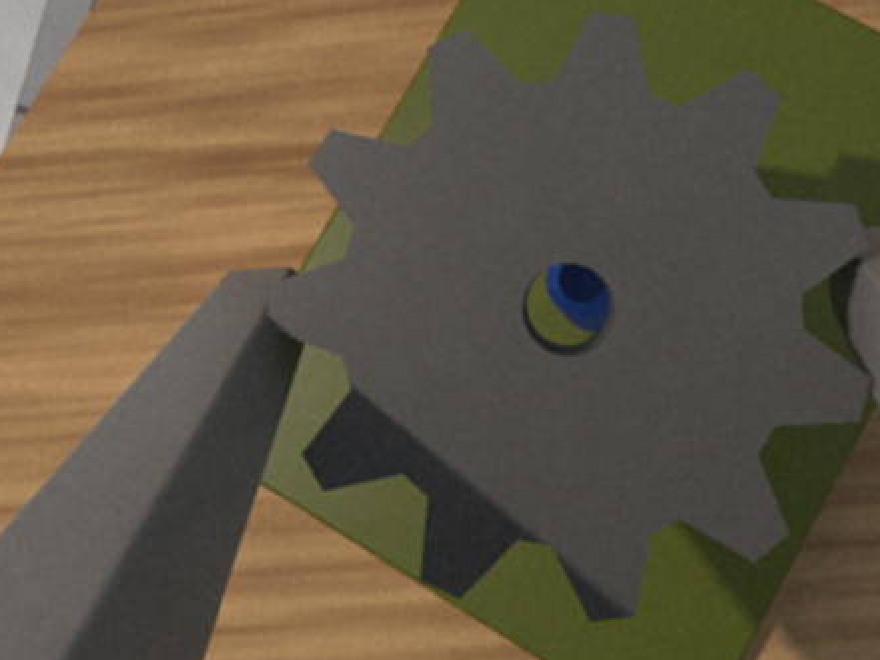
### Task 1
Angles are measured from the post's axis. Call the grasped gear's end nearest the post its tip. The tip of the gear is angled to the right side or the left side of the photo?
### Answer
It is angled to the left side.

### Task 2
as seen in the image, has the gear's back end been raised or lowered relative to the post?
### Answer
it's been lowered.

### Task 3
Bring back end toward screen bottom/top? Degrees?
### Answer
Toward screen top, 5°

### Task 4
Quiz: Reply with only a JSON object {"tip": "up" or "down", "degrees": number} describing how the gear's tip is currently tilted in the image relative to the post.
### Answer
{"tip": "up", "degrees": 5}

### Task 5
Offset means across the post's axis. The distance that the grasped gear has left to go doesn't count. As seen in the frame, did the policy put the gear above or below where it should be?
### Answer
Below

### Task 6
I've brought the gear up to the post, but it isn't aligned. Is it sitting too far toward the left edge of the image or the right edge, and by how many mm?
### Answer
The left edge, 1.4 mm

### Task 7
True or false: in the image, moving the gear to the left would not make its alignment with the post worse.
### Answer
False

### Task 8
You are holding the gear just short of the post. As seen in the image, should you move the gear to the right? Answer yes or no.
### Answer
Yes
